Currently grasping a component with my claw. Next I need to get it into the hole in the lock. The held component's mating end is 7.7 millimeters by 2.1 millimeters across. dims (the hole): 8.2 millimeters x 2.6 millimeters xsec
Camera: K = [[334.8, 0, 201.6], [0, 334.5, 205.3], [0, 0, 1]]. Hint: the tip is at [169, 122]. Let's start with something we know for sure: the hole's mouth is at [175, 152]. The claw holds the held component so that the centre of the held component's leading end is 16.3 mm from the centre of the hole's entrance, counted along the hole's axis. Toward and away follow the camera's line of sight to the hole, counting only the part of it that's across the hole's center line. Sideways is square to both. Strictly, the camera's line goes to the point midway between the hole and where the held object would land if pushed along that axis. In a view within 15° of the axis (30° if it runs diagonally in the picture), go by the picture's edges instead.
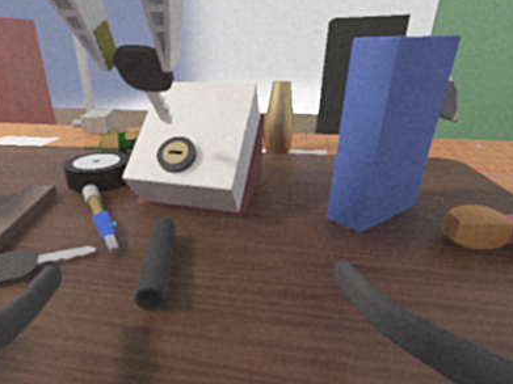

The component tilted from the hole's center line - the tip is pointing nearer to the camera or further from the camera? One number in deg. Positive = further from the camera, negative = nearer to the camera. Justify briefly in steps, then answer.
Tip at [169, 122]
30 mm back along its center line: [148, 79]
If it were straight, that would be at [147, 74]
The difference has a component of 4.8 px nearer to the camera
At about 1.6 px/mm, that's 4.8 / 1.6 = 3.0 mm
Its rear end leans asin(3.0 / 30) = 6° that way, so its tip points further from the camera
So: 6
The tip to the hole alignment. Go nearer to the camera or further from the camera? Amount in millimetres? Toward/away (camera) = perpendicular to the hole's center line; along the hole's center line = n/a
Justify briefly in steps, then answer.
Tip at [169, 122], hole at [175, 152]
Gap along the axis ≈ 16.3 mm
Pushed straight in, it lands at [179, 142]
Its miss has a component of 7.0 px further from the camera
Scale that way ≈ 1.46 px/mm
Offset = 7.0 / 1.46 = 4.8 mm
So: 4.8 mm nearer
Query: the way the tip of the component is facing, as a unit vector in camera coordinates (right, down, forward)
[0.20, 0.36, 0.91]
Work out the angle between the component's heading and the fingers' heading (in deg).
18
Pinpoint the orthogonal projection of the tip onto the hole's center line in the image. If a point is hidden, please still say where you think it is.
[165, 132]
